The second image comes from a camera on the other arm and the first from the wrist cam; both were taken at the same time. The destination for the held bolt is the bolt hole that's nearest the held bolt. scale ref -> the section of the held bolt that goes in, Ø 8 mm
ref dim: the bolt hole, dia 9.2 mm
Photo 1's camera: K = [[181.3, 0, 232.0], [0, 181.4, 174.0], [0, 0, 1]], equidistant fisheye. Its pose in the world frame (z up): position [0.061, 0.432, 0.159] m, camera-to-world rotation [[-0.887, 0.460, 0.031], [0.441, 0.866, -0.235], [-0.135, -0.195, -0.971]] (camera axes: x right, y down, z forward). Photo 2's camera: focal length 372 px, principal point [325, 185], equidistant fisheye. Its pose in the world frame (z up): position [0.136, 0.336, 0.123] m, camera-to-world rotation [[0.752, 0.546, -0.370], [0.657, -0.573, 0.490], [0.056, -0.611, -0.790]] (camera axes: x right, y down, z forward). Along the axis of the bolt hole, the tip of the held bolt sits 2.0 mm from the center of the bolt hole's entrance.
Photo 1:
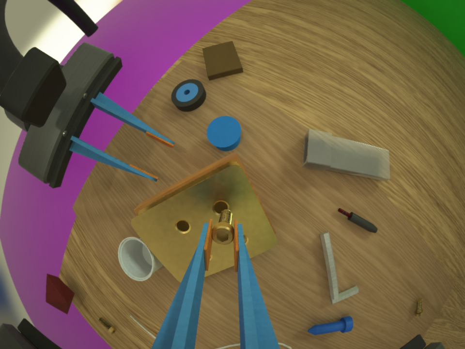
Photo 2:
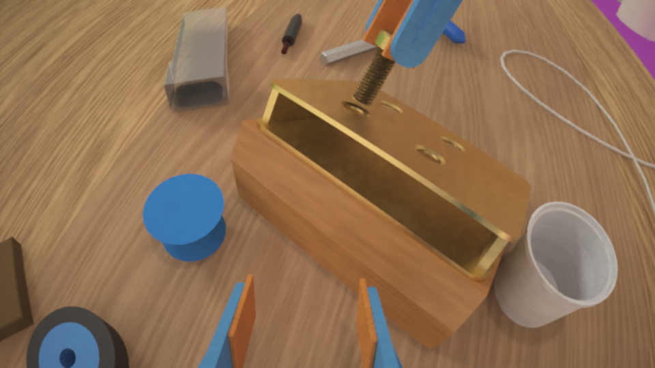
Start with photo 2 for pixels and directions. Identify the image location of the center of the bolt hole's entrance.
[355, 108]
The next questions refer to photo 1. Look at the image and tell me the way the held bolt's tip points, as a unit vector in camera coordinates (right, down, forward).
[0.05, -0.24, 0.97]
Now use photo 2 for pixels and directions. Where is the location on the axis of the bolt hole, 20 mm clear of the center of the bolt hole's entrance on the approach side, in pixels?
[379, 56]
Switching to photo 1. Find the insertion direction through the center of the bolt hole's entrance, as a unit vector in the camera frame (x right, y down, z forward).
[-0.09, -0.24, 0.97]
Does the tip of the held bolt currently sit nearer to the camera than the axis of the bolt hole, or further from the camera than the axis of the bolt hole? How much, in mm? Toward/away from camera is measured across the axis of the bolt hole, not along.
Further, 4 mm
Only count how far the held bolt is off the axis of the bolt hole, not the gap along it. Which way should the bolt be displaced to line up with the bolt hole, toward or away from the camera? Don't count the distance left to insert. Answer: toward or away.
toward
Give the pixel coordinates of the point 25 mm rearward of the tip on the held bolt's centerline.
[222, 234]
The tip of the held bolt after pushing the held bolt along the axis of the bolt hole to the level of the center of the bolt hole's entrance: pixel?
[226, 213]
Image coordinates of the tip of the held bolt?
[226, 214]
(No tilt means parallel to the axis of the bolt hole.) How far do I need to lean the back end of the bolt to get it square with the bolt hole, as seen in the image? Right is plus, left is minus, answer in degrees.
8.3°
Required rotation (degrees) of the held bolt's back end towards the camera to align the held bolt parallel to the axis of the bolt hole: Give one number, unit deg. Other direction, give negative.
-1.1
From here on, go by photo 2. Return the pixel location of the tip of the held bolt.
[361, 101]
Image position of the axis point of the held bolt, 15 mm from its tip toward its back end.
[381, 66]
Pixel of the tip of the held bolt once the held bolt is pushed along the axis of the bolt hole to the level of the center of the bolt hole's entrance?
[359, 106]
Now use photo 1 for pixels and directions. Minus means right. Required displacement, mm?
3 mm
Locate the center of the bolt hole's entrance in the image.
[220, 208]
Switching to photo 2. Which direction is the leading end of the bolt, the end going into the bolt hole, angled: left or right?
left
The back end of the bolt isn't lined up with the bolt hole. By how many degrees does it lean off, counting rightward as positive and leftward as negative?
+4.8°
